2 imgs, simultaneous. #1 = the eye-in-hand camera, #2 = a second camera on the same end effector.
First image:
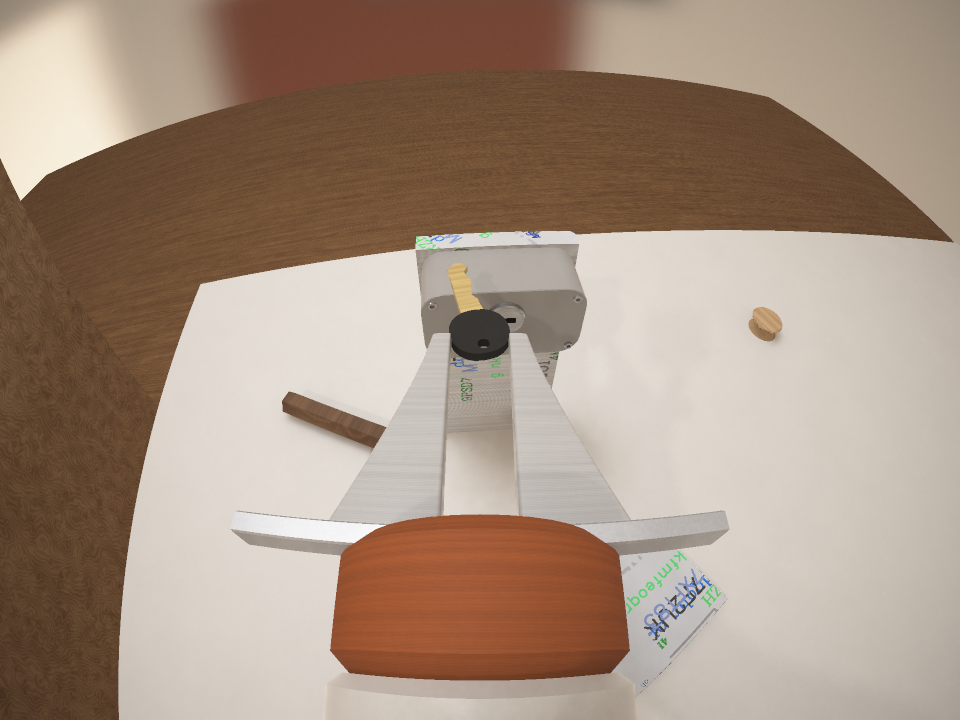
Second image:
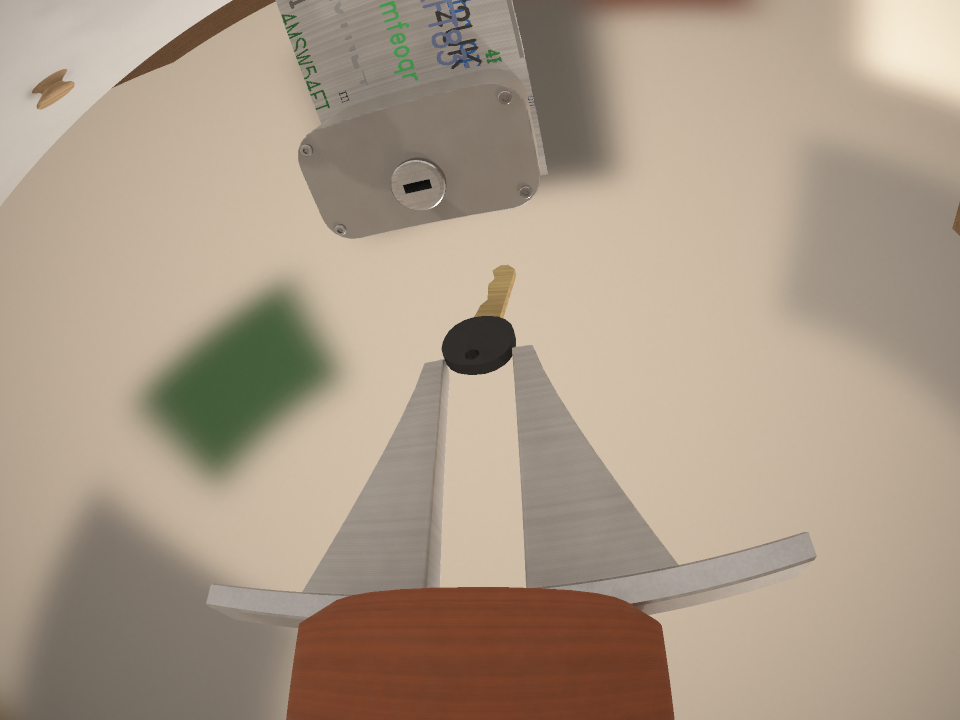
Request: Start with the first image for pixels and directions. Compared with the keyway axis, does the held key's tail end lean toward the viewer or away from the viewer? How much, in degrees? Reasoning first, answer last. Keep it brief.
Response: If it were straight, the held key would be seen about 38° from end-on
It's seen about 39° from end-on
Its tail end leans 39 - 38 = 1° away from the viewer, so its tip points toward the viewer
Answer: away, 1 degree
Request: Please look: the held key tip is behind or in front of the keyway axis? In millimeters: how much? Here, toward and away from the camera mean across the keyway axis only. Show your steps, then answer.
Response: The first image: tip at (456, 265), keyway at (506, 320)
The second image: tip at (505, 268), keyway at (417, 186)
Let g be the gap along the axis, d the offset away from the first image's camera, and s the offset to the right in the first image
s ≈ -17.7 mm
In the first image it looks -24.6 mm out along the axis: 0.71 g + 0.7 d + 0.04 s = -24.6
In the second image it looks 11.1 mm out along the axis: 0.43 g - 0.61 d + 0.67 s = 11.1
Solving: g = 2.0 mm, d = -36.2 mm
Answer: in front, 36.2 mm
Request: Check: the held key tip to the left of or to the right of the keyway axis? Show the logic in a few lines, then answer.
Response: Tip at (456, 265), keyway at (506, 320)
Gap along the axis ≈ 2.1 mm
Pushed straight in, it lands at (456, 262)
Its miss has a component of 41.8 px to the left
Scale that way ≈ 2.36 px/mm
Offset = 41.8 / 2.36 = 17.7 mm
Answer: left
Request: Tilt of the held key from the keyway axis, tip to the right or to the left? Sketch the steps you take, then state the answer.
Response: Tip at (456, 265)
30 mm back along its center line: (474, 317)
If it were straight, that would be at (460, 319)
The difference has a component of 13.6 px to the right
At about 2.88 px/mm, that's 13.6 / 2.88 = 4.7 mm
Its tail end leans asin(4.7 / 30) = 9° that way, so its tip points to the left
Answer: left
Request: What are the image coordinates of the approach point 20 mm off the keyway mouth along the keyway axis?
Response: (511, 354)
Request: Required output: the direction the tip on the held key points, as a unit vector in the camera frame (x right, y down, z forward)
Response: [-0.23, -0.75, 0.62]
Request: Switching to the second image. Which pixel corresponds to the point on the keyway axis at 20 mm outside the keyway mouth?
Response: (403, 213)
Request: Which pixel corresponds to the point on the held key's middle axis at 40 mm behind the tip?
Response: (477, 349)
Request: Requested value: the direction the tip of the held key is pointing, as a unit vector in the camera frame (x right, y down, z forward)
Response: [0.23, -0.70, 0.67]
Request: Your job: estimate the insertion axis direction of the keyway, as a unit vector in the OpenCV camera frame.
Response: [0.08, -0.70, 0.71]
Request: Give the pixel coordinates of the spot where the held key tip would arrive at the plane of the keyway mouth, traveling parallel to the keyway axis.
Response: (505, 264)
